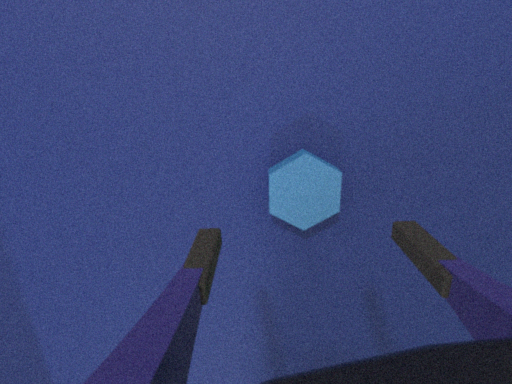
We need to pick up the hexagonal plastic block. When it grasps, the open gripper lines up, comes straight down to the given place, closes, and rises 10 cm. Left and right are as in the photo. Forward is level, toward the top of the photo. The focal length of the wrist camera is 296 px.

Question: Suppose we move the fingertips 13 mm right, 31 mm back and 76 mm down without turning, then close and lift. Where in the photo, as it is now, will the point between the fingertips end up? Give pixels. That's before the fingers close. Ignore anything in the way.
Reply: [306, 220]

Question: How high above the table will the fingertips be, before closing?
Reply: 8 mm

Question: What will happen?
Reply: A finger catches its edge, and pushes it aside.
